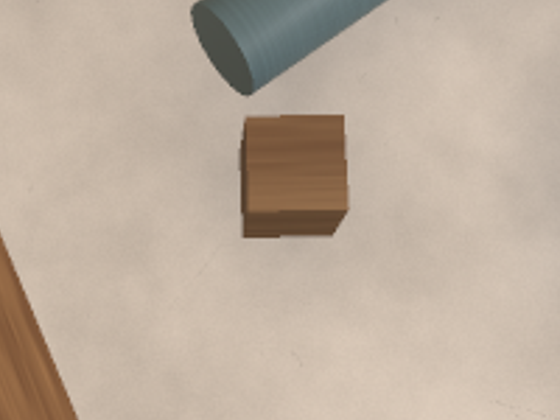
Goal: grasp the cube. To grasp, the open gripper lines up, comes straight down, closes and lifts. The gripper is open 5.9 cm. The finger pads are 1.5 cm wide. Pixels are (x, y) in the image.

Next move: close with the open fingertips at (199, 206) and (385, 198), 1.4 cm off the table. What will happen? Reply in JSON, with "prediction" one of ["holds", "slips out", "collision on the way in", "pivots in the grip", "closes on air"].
{"prediction": "holds"}
